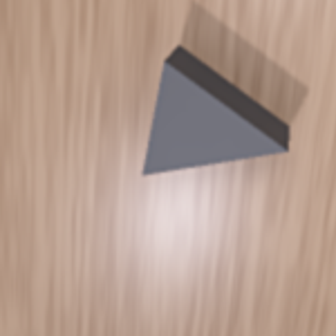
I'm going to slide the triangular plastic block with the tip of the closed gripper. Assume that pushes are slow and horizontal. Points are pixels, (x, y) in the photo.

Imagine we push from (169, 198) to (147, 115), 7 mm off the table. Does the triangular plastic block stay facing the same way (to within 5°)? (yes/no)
no
